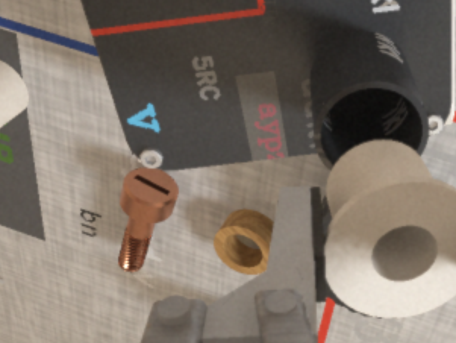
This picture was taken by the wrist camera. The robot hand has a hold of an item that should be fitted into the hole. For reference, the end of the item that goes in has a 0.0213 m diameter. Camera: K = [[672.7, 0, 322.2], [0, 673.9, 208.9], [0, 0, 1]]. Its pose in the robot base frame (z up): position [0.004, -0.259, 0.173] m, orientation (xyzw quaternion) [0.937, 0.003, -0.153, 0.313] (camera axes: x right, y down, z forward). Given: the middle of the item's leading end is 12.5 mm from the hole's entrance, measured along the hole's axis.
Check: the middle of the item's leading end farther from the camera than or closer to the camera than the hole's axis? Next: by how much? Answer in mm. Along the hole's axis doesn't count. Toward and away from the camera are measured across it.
5.1 mm farther

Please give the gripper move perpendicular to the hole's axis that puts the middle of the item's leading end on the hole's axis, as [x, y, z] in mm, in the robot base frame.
[0.3, 5.2, -0.1]

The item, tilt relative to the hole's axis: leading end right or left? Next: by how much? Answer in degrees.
6° left

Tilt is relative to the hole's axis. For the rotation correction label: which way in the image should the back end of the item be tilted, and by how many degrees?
Left, 6°

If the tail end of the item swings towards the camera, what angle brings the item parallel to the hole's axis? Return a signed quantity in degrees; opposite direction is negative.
-3

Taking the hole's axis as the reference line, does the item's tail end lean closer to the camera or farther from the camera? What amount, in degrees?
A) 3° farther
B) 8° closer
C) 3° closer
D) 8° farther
C

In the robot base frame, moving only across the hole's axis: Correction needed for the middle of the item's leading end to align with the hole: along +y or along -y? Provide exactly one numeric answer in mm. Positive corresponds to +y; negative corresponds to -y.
5.2

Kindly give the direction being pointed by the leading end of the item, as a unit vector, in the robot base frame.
[-0.42, -0.07, -0.91]
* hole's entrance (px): (371, 135)
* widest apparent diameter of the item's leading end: 104 px
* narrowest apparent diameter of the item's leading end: 88 px
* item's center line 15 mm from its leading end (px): (393, 226)
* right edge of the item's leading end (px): (427, 174)
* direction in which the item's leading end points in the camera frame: [-0.13, -0.52, 0.85]
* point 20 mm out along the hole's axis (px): (382, 186)
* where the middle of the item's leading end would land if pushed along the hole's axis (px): (371, 155)
